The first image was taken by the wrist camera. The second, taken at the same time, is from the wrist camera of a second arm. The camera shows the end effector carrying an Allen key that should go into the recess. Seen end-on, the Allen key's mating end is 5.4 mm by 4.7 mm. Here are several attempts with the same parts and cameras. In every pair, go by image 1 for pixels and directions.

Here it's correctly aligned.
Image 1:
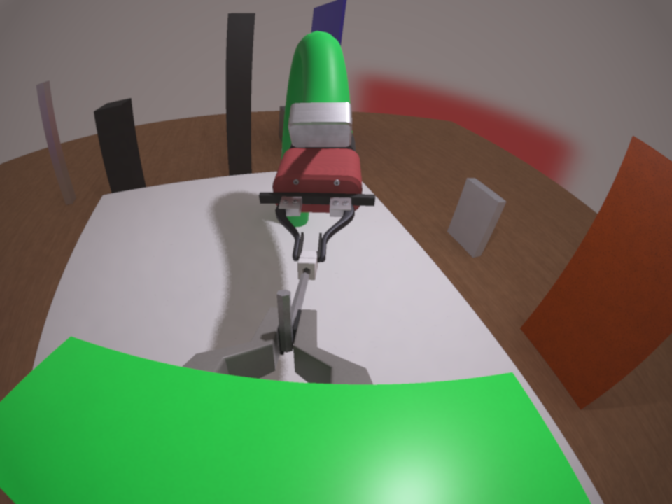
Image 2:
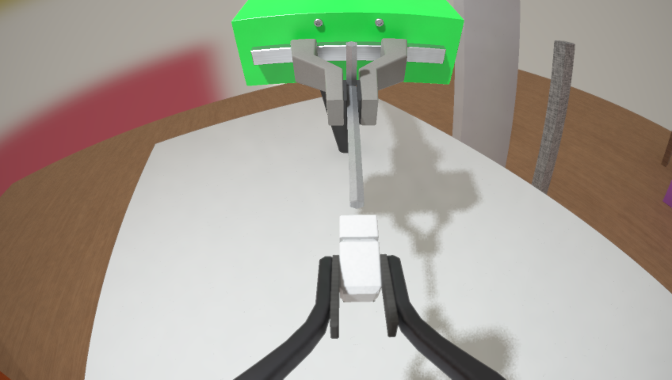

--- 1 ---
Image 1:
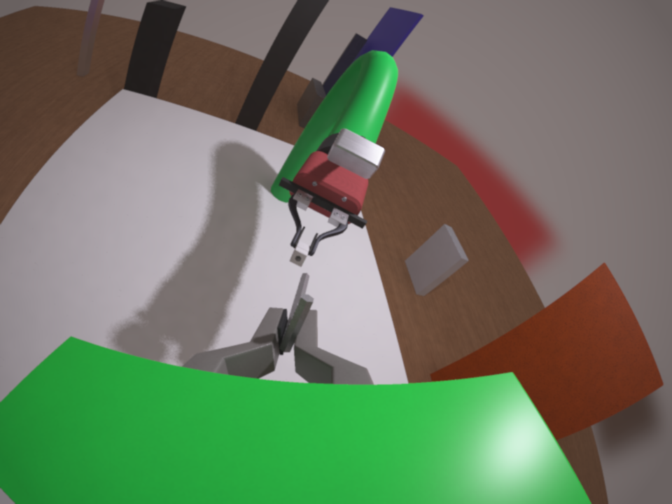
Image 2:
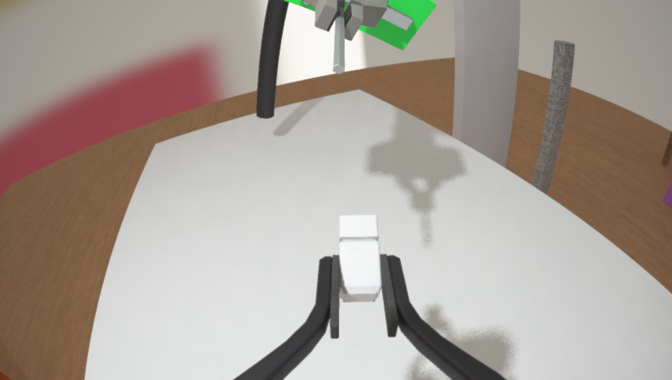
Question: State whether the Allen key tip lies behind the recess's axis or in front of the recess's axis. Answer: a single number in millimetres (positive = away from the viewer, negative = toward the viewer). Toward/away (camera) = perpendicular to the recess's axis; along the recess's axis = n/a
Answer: -17.5
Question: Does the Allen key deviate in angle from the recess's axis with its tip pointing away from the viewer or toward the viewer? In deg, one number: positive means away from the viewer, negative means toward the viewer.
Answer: 2
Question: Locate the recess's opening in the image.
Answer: (298, 258)
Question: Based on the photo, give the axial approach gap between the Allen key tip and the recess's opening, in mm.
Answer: 60.1 mm
